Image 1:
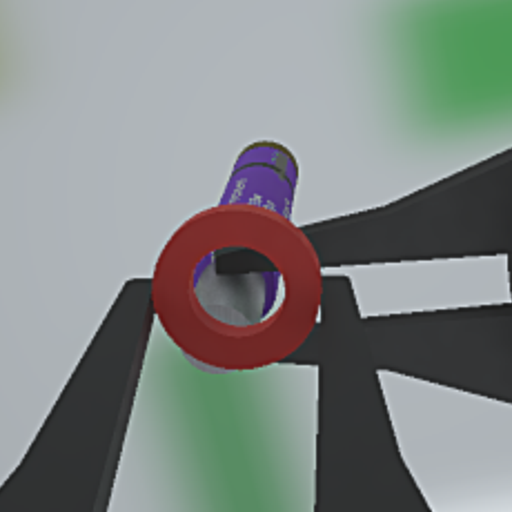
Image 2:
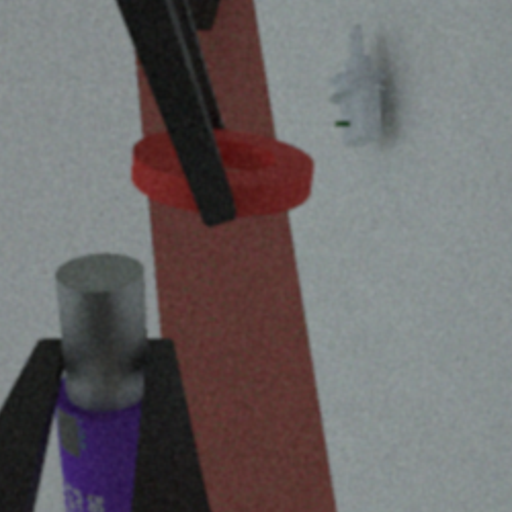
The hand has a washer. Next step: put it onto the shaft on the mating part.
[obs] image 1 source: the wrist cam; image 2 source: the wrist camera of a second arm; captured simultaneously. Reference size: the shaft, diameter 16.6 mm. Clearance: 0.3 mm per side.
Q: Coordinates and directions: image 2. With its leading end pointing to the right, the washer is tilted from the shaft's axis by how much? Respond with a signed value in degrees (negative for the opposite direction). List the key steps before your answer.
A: Leading end at [221, 183]
10 mm back along its center line: [226, 125]
If it were straight, that would be at [221, 125]
The difference has a component of 5.2 px to the right
At about 6.11 px/mm, that's 5.2 / 6.11 = 0.9 mm
Its back end leans asin(0.9 / 10) = 5° that way, so its leading end points to the left
Answer: -5
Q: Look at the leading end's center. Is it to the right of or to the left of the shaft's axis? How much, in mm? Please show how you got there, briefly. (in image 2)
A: Leading end at [221, 183], shaft at [100, 271]
Gap along the axis ≈ 20.2 mm
Pushed straight on, it lands at [220, 290]
Its miss has a component of 120.0 px to the right
Scale that way ≈ 5.47 px/mm
Offset = 120.0 / 5.47 = 21.9 mm
Answer: Right, 21.9 mm
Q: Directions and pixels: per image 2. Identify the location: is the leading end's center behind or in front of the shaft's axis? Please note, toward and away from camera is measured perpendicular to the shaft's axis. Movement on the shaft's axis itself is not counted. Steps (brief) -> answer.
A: Image 2: leading end at [221, 183], shaft at [100, 271]
Image 1: leading end at [240, 282], shaft at [217, 340]
Let g be the gap along the axis, d the offset away from image 2's camera, and s the offset to the right in image 2
s ≈ 22.0 mm
In image 2 it looks 13.3 mm out along the axis: 0.9 g + 0.43 d - 0.03 s = 13.3
In image 1 it looks 1.1 mm across the axis (right is positive): -0.93 d - 0.37 s = 1.1
Solving: g = 20.3 mm, d = -9.9 mm
Answer: In front
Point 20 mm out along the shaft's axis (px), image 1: [202, 389]
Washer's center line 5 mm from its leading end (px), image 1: [236, 291]
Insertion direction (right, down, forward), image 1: [-0.02, -0.32, 0.95]
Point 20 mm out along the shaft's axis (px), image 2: [93, 170]
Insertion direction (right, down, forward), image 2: [0.00, 0.91, 0.42]
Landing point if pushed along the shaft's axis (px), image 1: [251, 241]
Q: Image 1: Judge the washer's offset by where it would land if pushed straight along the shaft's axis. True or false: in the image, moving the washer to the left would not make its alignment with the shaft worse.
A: True
